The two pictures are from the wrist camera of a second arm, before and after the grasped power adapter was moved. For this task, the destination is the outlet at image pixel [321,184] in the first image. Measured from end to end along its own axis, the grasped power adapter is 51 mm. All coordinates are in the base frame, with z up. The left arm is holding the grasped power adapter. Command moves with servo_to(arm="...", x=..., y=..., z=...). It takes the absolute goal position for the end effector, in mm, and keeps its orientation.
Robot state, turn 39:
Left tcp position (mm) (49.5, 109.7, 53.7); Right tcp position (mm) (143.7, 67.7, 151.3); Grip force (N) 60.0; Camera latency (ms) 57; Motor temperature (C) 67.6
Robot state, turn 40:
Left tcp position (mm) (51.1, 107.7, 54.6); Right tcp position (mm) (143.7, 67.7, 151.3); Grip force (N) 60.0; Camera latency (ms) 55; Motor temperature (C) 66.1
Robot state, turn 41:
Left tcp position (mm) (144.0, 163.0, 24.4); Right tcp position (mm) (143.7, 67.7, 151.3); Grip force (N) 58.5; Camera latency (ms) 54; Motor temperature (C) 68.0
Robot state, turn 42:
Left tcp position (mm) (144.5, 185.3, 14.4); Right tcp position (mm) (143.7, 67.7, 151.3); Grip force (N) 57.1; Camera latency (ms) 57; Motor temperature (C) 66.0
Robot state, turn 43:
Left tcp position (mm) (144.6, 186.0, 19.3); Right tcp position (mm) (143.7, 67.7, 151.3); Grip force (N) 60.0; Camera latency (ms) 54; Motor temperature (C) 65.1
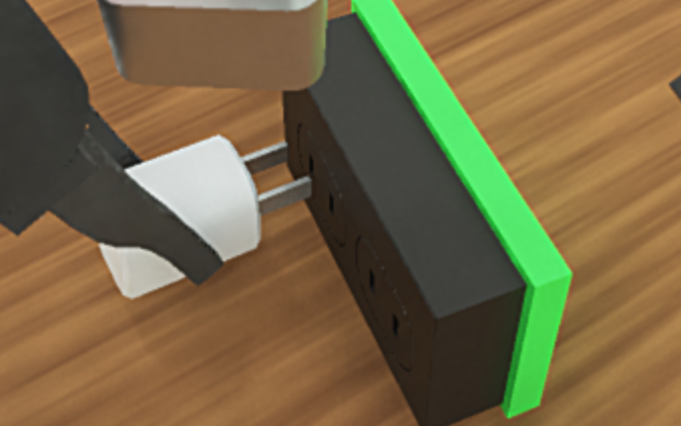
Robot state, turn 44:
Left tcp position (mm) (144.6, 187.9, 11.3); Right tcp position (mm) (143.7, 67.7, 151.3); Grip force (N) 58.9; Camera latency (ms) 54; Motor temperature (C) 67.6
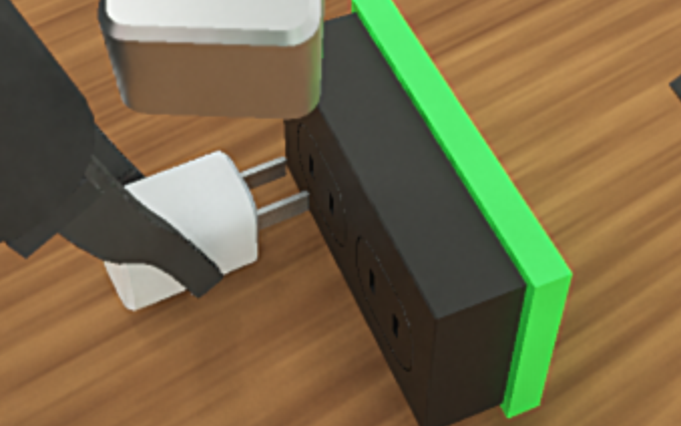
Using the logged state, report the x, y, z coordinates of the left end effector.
(144.6, 187.9, 11.3)
